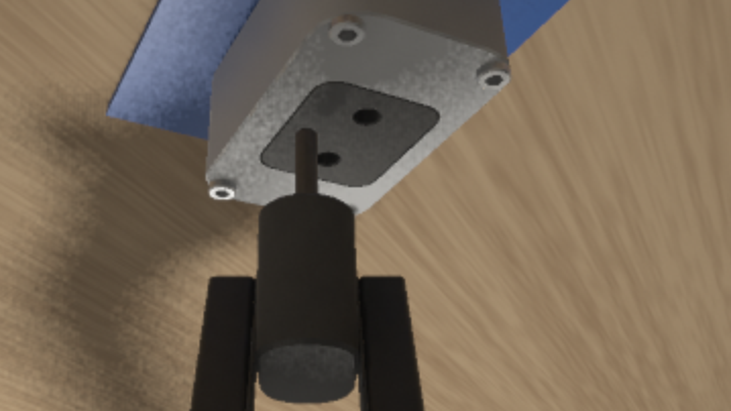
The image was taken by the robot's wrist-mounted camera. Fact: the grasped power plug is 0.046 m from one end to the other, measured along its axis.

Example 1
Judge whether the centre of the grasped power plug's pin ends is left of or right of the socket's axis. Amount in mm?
left, 9 mm

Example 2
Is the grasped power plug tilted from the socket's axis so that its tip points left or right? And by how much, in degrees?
0.0°

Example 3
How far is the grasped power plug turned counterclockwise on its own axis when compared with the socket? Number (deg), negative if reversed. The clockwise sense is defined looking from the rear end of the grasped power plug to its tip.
25.3

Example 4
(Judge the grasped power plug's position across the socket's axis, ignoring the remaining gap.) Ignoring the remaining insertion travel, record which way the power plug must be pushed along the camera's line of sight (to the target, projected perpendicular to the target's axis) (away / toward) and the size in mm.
Away, 10 mm

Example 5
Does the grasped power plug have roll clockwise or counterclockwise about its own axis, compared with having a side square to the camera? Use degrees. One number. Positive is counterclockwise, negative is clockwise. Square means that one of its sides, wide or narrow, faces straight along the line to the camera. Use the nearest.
0.0
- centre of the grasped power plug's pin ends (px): (306,158)
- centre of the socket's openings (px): (346,139)
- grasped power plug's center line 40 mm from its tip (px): (307,344)
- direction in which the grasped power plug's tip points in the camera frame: [0.00, -0.85, 0.52]
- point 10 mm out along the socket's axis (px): (347,177)
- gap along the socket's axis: 11 mm
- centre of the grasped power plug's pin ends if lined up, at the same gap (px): (347,182)
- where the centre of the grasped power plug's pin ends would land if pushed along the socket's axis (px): (306,113)
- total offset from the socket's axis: 13 mm
